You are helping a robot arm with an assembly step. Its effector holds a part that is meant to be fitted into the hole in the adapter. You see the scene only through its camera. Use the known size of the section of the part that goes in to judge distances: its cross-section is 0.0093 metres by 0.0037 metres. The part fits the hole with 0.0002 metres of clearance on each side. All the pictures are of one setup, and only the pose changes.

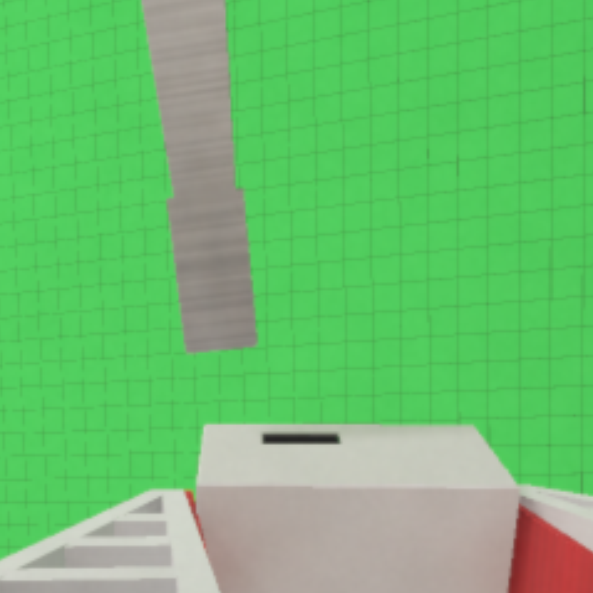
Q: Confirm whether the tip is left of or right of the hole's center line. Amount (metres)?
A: 0.0104 m left
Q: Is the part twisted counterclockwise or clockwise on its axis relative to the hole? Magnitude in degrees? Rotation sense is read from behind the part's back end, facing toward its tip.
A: 1° clockwise
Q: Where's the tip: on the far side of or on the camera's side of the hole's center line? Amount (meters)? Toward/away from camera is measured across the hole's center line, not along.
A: 0.0002 m to the far side
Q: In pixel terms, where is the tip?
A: [222, 347]

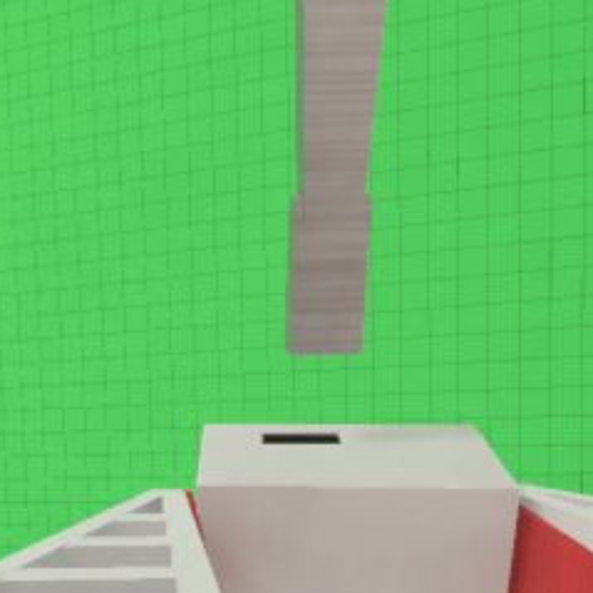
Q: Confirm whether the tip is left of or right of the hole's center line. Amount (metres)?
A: 0.0024 m right
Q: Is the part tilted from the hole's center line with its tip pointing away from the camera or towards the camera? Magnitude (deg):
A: 1° towards
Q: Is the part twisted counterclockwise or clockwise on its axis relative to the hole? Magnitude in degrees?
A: 9° counterclockwise
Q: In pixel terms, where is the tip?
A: [322, 352]

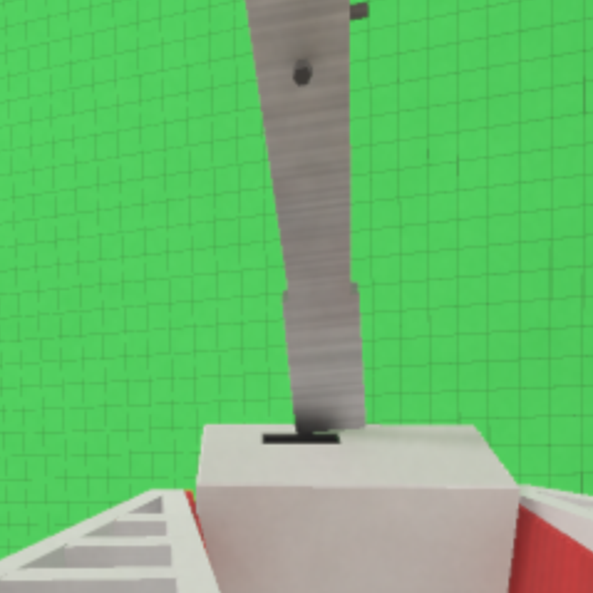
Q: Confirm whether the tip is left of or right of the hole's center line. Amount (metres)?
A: 0.0038 m right
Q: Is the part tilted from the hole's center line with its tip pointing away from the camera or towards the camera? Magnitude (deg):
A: 15° away
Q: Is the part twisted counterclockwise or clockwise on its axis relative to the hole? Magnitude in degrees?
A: 4° clockwise
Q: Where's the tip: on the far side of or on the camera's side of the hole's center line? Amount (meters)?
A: 0.0033 m to the far side
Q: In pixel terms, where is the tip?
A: [330, 424]

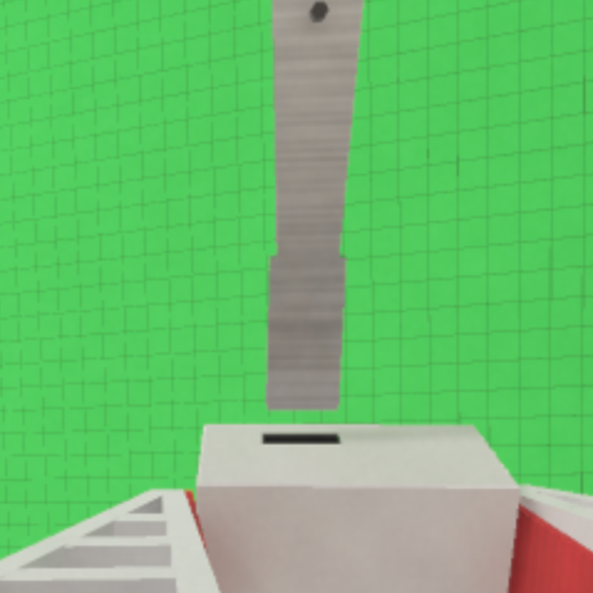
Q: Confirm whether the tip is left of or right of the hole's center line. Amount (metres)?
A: 0.0000 m
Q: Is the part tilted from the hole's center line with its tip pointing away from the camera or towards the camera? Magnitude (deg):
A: 0°
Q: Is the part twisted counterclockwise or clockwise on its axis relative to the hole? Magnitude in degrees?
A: 0°
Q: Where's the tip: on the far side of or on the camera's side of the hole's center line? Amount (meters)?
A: 0.0000 m
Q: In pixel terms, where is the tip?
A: [301, 406]

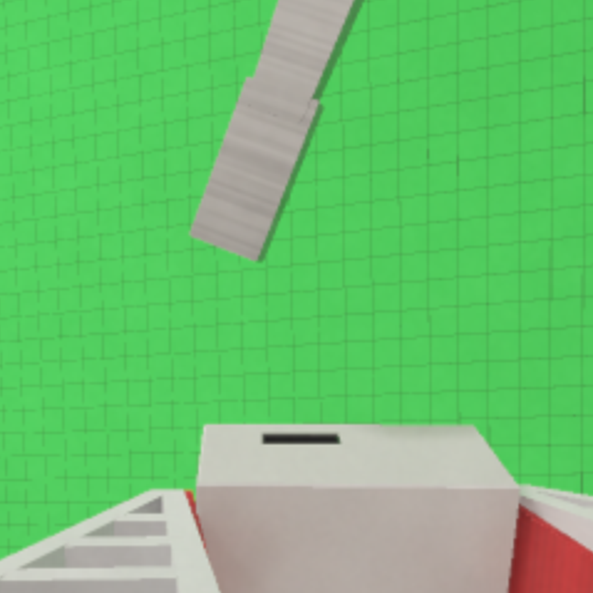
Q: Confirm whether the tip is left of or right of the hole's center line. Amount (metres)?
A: 0.0100 m left
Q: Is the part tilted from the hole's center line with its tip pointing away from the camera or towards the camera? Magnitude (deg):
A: 6° towards
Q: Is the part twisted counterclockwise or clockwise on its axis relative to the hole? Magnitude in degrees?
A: 16° clockwise
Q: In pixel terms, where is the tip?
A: [226, 249]

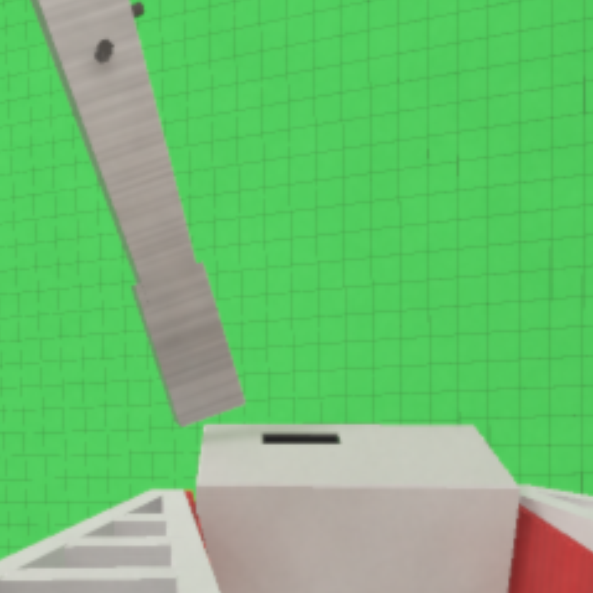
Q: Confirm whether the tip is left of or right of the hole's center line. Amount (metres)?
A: 0.0119 m left
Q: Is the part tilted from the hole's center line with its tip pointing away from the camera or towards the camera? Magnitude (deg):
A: 5° towards
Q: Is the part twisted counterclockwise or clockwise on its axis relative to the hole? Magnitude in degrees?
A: 17° counterclockwise
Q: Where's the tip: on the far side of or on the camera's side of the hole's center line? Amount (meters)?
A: 0.0003 m to the far side
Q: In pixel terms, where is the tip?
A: [210, 414]

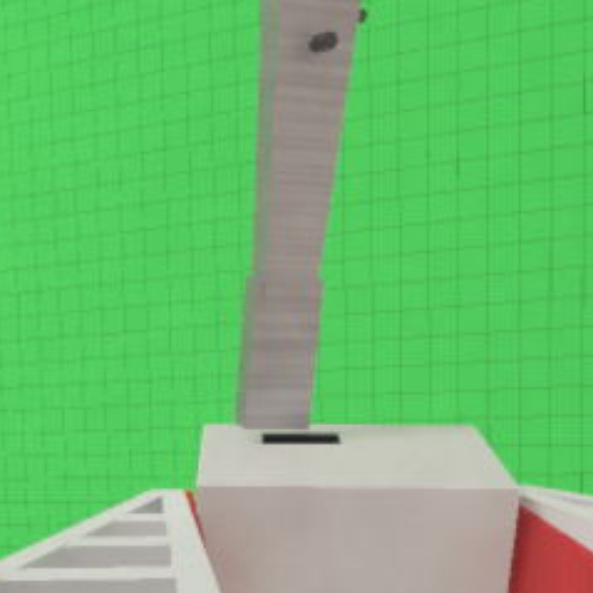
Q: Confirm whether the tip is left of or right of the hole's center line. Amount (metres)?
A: 0.0039 m left
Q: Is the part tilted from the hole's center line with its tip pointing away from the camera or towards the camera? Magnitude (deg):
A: 6° towards
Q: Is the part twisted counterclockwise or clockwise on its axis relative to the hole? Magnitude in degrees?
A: 22° counterclockwise
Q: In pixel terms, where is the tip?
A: [271, 426]

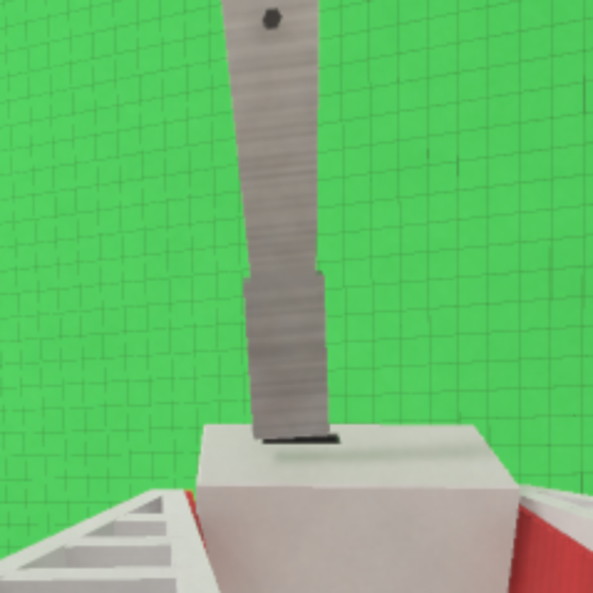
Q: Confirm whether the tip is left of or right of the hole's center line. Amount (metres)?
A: 0.0013 m left
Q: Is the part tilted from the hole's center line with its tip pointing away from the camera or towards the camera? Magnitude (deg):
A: 1° away
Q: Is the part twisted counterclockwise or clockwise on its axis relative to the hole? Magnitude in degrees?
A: 0°
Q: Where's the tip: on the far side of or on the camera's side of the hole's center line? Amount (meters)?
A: 0.0082 m to the camera's side
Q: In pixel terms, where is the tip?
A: [290, 432]
